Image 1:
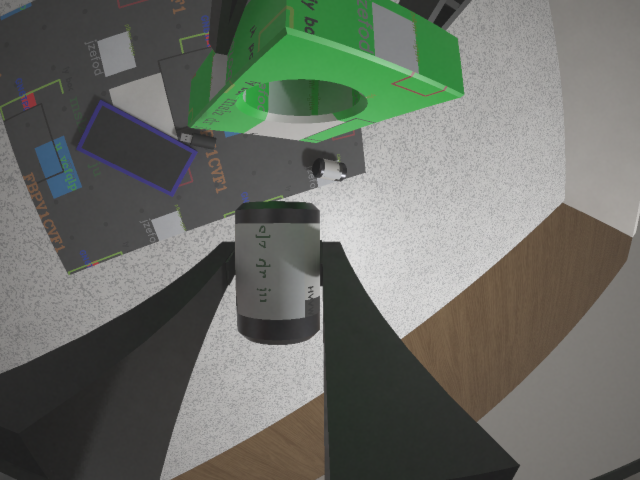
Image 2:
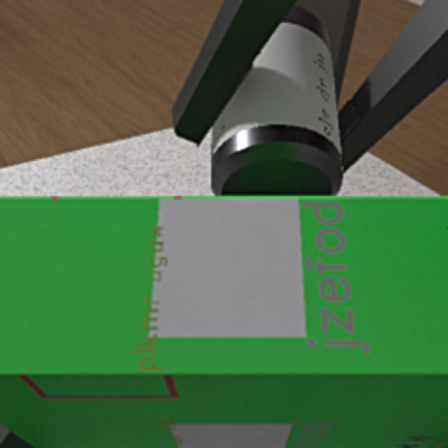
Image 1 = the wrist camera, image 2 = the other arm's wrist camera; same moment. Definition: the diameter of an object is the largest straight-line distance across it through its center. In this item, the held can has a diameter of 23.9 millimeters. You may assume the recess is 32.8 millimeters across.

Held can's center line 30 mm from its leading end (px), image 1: [278, 309]
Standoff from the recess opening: 27.5 mm
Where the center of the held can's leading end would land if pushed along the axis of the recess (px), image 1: [278, 110]
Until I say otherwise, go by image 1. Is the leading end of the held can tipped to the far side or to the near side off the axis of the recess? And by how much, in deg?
0°
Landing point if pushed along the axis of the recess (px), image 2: [281, 338]
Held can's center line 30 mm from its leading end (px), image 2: [272, 70]
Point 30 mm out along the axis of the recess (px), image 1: [300, 211]
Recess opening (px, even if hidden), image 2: [261, 321]
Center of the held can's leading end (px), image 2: [276, 193]
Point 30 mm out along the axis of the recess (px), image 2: [258, 157]
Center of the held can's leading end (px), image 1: [277, 203]
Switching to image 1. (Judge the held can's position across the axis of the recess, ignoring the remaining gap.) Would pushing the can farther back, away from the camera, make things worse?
Yes
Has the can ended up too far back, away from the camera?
Yes
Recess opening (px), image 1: [301, 105]
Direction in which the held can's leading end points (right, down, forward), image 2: [0.00, 0.88, -0.48]
